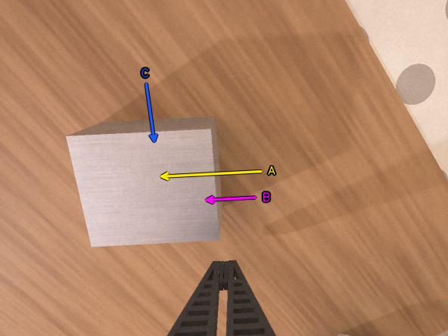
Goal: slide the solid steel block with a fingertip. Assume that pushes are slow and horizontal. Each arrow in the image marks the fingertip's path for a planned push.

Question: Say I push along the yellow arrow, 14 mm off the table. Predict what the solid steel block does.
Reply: It slides along with almost no turn.

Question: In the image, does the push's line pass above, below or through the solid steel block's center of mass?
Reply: Through it

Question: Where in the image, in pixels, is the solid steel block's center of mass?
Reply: [157, 177]

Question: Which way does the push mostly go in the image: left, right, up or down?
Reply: left

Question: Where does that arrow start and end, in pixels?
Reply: From [261, 171] to [161, 176]
